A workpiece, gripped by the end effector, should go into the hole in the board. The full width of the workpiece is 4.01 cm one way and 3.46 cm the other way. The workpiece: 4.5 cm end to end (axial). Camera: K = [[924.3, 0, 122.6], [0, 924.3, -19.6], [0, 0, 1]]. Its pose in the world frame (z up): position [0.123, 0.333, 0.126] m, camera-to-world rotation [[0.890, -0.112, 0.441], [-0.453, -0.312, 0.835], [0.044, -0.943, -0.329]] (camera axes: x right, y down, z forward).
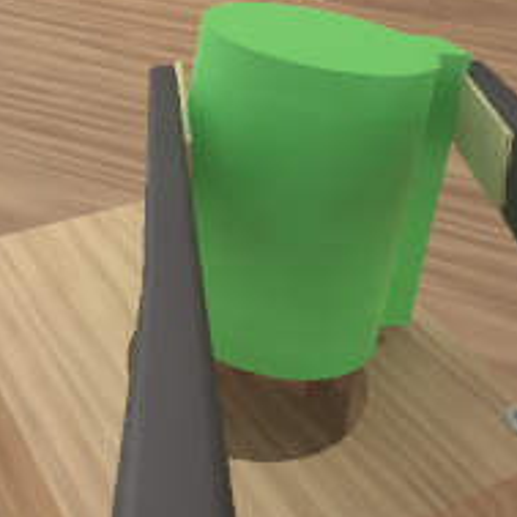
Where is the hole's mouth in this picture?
[245, 364]

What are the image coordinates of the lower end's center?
[265, 308]

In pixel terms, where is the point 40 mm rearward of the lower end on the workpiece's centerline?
[311, 69]

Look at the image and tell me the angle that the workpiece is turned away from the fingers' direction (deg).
98 degrees

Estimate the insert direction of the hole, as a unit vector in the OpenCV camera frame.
[-0.04, 0.94, 0.33]

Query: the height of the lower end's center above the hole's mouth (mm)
3.6 mm

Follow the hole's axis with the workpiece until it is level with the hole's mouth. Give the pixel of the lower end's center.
[262, 327]

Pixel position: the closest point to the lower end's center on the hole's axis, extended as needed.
[247, 345]

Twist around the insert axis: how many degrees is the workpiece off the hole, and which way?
15°, clockwise

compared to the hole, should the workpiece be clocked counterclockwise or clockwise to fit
counterclockwise

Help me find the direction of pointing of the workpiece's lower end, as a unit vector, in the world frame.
[-0.14, -0.06, -0.99]

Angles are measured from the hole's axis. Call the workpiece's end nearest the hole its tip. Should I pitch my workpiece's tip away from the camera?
Yes.

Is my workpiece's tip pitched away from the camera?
No.

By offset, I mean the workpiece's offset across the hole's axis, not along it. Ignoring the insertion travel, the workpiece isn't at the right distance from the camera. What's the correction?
Bring it closer to the camera.

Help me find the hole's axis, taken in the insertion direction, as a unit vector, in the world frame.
[0.00, 0.00, -1.00]
